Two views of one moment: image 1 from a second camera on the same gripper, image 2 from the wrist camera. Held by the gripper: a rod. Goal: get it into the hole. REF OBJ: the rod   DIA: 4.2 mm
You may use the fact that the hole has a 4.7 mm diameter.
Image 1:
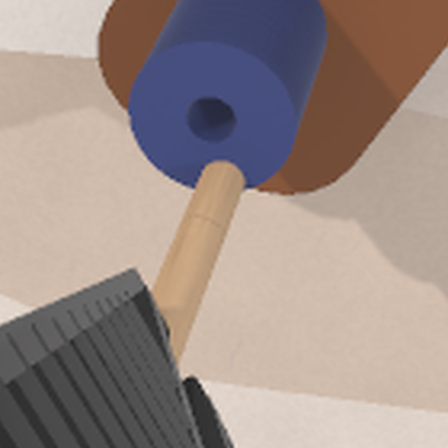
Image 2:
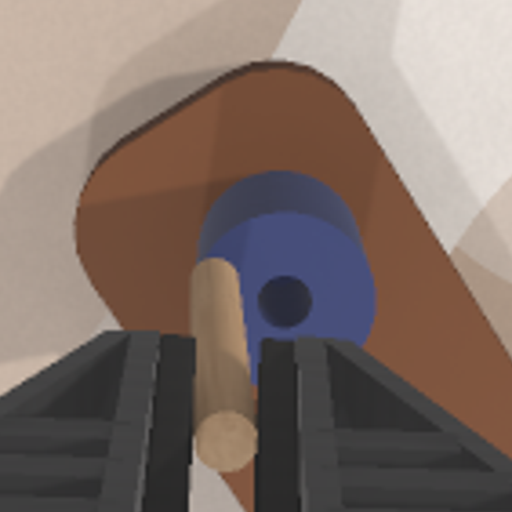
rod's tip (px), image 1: (222, 180)
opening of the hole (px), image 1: (211, 119)
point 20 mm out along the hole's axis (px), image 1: (160, 236)
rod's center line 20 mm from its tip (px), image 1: (178, 292)
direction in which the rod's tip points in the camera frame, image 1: [0.20, -0.51, 0.84]
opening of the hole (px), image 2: (284, 302)
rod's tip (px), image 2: (214, 281)
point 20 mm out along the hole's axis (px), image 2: (291, 370)
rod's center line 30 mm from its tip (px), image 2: (223, 402)
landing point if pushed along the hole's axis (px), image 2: (214, 280)
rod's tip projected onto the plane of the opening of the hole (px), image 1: (223, 179)

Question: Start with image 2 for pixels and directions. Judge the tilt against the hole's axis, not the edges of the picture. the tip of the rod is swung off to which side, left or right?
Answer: left

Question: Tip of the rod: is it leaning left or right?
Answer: Left.

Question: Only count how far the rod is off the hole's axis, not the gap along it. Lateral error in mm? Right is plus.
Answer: -6.1 mm

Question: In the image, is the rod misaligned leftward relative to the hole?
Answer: Yes

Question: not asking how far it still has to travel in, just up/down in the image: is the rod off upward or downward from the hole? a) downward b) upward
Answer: b

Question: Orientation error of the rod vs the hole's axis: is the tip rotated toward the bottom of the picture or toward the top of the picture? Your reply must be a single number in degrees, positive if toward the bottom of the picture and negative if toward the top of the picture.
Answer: -2

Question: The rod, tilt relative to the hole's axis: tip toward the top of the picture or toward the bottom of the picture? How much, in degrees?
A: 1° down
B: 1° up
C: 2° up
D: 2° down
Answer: C

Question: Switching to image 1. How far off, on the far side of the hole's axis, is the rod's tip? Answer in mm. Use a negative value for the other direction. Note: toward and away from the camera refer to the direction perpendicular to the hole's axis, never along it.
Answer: 5.5
